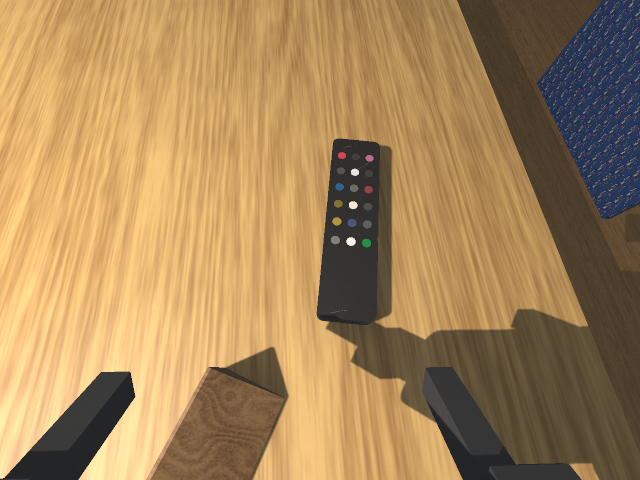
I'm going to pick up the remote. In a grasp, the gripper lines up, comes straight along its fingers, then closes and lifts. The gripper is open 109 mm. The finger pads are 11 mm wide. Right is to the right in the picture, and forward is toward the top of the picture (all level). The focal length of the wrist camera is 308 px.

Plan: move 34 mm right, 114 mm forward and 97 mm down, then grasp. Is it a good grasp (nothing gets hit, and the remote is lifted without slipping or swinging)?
Yes
